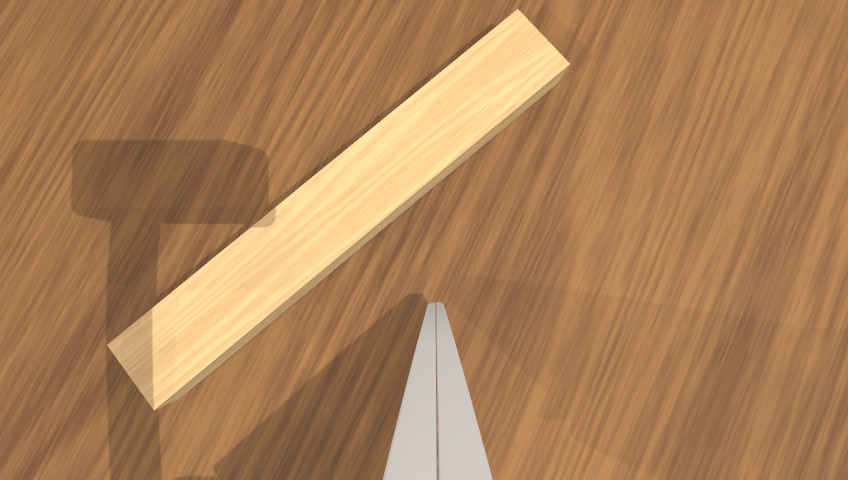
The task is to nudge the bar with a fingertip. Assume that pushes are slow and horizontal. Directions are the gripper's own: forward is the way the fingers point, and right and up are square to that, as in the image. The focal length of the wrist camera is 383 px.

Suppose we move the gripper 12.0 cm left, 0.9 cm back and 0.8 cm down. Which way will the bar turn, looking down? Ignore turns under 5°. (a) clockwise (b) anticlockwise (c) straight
a

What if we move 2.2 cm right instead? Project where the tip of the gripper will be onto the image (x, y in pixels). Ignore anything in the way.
(501, 308)
